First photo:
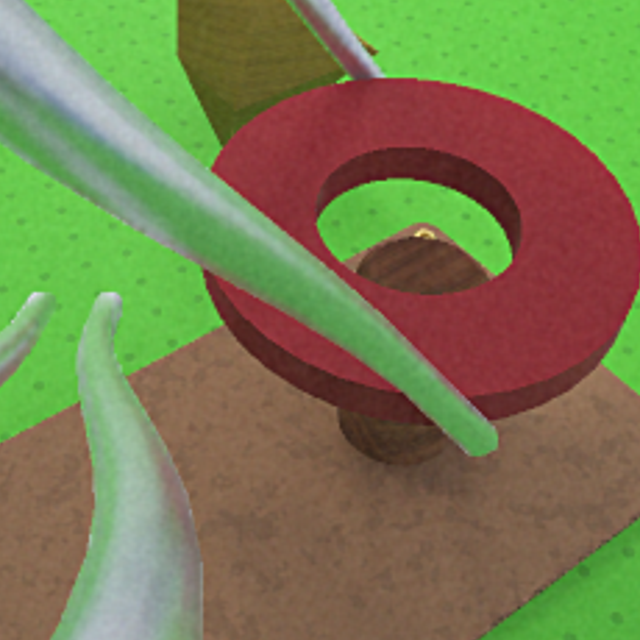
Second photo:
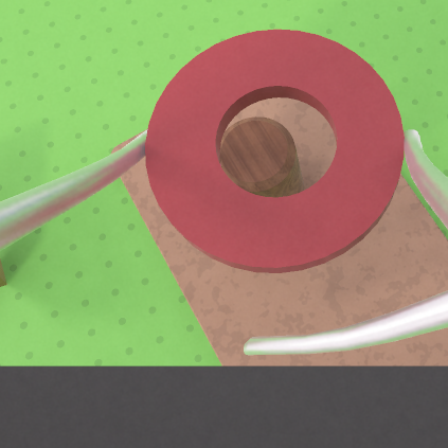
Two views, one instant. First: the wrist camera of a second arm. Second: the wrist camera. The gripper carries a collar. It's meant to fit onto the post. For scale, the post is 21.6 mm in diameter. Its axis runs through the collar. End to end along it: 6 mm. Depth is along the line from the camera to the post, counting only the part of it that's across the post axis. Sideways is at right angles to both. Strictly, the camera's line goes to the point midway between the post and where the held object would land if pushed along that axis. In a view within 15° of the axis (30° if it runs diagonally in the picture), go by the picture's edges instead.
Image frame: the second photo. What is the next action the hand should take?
Swing the collar's rear end 2.2° to the left, pivoting on its leading end. Move the collar 5.8 mm to the left and 8.0 mm further from the camera. Then push it straight on.
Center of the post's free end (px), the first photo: (424, 276)
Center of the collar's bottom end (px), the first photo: (411, 248)
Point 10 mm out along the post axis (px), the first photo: (434, 230)
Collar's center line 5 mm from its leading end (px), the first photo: (416, 223)
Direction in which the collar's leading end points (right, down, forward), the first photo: [-0.01, 0.64, 0.77]
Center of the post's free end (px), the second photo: (254, 150)
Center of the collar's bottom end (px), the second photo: (278, 149)
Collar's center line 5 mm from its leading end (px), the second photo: (277, 142)
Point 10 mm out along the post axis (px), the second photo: (248, 136)
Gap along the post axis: 14.6 mm
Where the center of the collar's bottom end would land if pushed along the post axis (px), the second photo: (284, 170)
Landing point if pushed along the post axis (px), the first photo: (398, 316)
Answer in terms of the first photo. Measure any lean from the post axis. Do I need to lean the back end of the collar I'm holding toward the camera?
No.
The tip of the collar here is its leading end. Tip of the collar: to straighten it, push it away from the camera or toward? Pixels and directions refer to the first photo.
Toward
